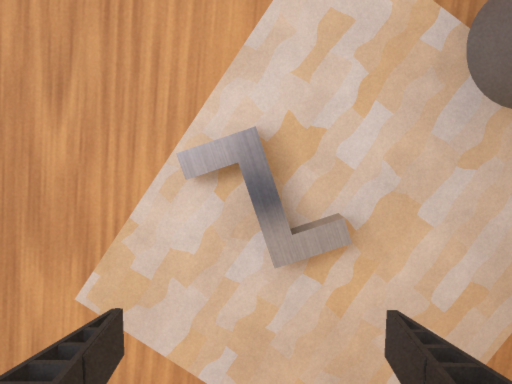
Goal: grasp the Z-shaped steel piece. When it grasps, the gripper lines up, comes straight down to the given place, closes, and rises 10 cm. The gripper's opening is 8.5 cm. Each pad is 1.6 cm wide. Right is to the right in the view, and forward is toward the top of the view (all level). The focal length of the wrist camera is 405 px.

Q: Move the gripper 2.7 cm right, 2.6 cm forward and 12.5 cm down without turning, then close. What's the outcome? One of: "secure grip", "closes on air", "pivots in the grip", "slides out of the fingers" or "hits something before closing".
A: secure grip
